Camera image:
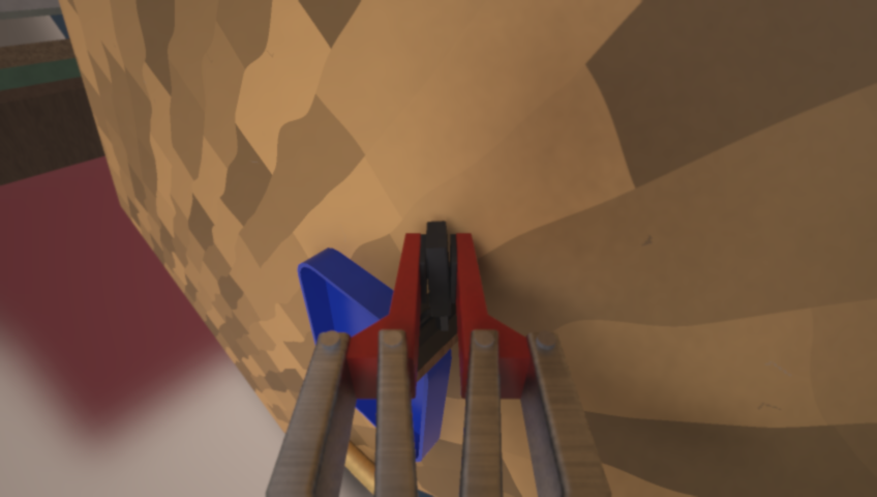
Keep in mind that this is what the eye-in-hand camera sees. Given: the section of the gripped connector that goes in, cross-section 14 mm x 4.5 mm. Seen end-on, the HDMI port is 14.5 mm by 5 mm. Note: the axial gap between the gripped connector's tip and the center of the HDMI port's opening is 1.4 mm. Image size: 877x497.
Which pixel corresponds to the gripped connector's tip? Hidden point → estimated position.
(442, 317)

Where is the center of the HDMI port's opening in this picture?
(422, 320)

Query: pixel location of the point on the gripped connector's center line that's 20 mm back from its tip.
(439, 278)

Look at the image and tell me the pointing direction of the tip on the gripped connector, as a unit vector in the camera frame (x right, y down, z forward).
[0.06, 0.81, 0.58]

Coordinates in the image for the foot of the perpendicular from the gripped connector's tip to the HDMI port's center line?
(422, 317)

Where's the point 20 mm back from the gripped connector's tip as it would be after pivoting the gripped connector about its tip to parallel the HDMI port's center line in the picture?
(441, 278)

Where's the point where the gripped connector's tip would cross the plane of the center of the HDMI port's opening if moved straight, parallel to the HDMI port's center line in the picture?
(442, 320)

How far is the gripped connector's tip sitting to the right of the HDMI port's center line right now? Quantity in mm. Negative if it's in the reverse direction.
7.8

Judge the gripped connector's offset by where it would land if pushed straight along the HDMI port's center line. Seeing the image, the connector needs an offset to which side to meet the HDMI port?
The left

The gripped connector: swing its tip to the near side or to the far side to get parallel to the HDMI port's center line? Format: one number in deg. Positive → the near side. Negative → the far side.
-1

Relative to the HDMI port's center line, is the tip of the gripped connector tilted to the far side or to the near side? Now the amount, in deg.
1 degree to the near side

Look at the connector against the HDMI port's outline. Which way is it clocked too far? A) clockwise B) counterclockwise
B

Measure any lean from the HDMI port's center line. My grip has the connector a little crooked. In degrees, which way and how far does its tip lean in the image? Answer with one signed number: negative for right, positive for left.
-2°

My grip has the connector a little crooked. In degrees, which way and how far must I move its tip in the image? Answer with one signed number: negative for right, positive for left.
2°
